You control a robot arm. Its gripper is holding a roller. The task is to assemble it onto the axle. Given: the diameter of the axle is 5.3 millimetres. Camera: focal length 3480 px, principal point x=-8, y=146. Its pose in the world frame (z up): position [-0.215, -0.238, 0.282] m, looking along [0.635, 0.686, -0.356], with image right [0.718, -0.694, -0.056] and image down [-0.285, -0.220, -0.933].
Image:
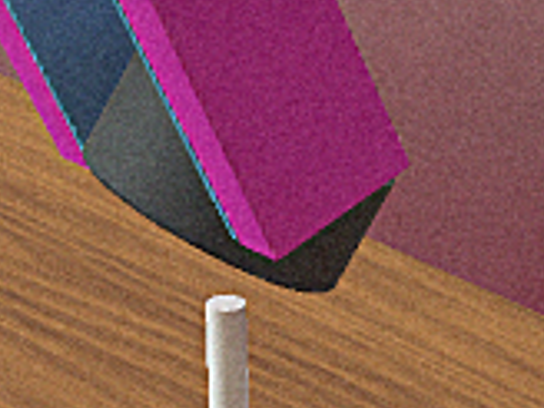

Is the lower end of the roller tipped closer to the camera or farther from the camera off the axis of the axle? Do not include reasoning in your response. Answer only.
Closer
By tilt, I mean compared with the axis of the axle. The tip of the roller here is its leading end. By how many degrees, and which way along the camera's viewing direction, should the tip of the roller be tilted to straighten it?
9° away from the camera
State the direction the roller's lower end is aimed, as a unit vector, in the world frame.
[-0.45, 0.27, -0.85]
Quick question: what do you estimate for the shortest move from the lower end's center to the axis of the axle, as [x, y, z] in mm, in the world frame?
[-0.1, -3.2, 0.0]
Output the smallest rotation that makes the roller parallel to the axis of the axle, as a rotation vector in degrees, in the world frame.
[-16, -27, 0]
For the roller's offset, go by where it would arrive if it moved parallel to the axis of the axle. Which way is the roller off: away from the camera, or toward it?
away
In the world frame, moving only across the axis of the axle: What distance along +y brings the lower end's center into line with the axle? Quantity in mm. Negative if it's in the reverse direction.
-3
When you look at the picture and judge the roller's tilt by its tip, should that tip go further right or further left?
The tip should go further right.
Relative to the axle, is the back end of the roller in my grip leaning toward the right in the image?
Yes
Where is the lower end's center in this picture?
x=205, y=222
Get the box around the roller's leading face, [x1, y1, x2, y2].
[79, 149, 332, 297]
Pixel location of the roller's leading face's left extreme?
x=79, y=155
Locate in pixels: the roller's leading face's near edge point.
x=217, y=261
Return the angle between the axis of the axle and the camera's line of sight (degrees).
66
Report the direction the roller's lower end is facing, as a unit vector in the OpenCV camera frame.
[-0.47, 0.86, 0.20]
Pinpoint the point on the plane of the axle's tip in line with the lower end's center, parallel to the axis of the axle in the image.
x=208, y=296
